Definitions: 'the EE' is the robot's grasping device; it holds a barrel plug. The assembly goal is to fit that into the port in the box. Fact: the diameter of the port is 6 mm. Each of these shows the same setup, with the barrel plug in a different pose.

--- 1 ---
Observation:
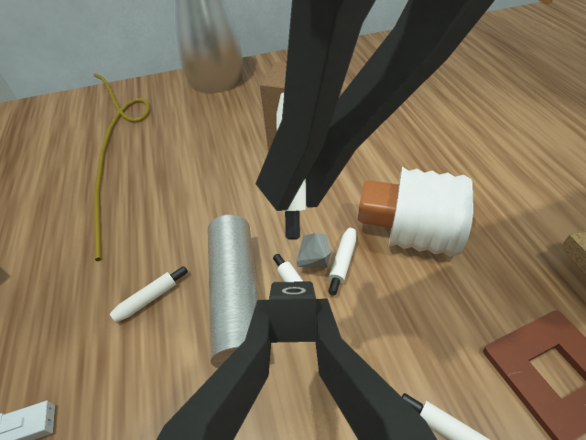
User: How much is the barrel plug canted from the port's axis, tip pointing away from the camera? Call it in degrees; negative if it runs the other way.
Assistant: 0
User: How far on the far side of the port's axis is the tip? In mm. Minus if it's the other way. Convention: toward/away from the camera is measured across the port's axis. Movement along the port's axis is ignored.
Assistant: 0.0
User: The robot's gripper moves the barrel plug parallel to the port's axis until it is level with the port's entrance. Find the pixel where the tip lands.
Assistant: (293, 290)
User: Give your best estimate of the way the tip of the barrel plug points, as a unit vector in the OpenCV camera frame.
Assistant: [0.02, 0.99, 0.11]
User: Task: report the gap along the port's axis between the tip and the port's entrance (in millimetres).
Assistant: 19.6 mm

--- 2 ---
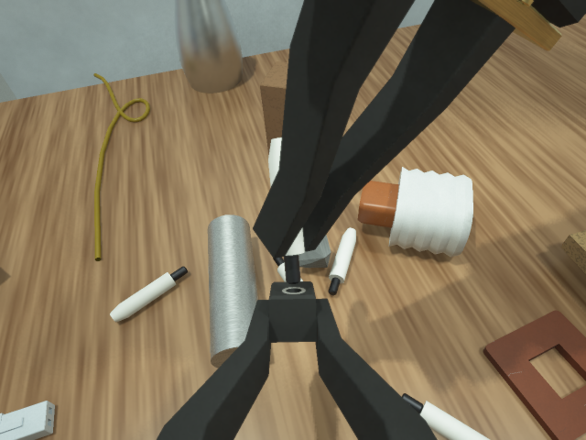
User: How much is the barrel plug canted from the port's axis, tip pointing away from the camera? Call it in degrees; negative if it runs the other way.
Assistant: -3
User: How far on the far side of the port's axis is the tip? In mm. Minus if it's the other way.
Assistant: -3.9
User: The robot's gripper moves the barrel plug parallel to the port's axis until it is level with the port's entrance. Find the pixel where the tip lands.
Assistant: (293, 293)
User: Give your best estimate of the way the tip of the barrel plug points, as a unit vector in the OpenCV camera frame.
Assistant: [0.09, 0.99, 0.06]
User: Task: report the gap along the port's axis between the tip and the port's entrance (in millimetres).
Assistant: 4.0 mm

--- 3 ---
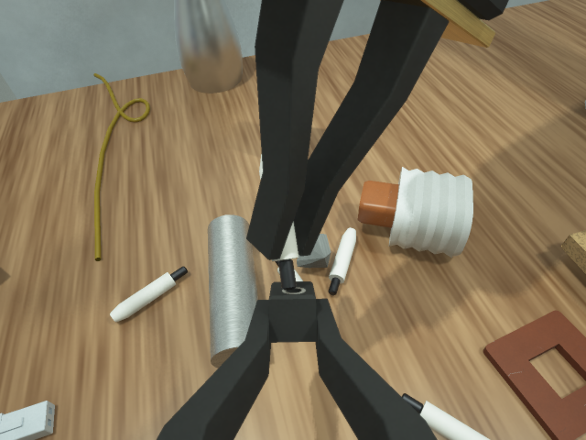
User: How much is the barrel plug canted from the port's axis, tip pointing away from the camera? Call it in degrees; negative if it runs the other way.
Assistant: -14
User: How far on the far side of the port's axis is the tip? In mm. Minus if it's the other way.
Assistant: -4.0
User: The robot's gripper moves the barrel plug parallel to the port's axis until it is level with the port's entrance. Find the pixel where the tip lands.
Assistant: (289, 293)
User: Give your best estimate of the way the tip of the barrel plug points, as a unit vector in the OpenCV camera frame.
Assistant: [0.15, 0.98, -0.12]
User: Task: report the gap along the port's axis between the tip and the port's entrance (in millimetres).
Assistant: 1.6 mm

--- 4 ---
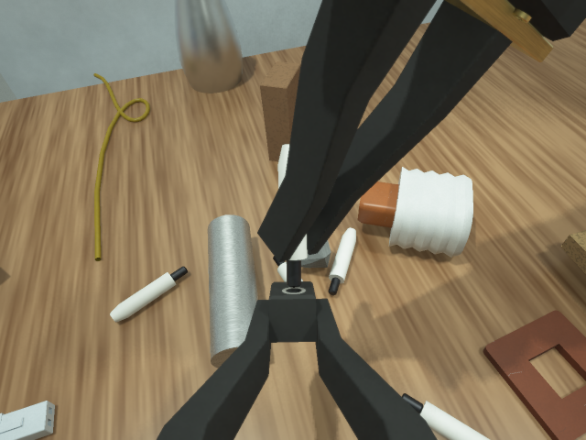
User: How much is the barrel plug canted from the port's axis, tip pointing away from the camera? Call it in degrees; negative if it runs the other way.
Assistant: 0
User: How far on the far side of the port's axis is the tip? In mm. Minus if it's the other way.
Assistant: -0.1
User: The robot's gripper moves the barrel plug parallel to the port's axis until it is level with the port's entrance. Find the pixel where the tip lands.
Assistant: (294, 290)
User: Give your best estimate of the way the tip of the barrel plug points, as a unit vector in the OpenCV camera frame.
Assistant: [0.02, 0.99, 0.11]
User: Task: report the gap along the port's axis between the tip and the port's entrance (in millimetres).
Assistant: 1.8 mm

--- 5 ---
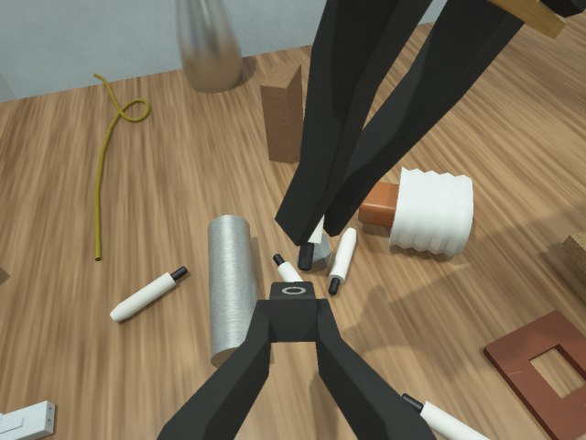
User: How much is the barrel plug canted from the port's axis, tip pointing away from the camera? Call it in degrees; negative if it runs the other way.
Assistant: -8
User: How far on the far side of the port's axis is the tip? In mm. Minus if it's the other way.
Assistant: 3.5
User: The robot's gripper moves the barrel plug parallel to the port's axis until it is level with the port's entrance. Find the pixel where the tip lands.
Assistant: (304, 287)
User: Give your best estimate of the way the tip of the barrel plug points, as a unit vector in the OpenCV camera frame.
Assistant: [-0.13, 0.99, -0.03]
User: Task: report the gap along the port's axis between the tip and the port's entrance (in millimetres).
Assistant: 6.9 mm
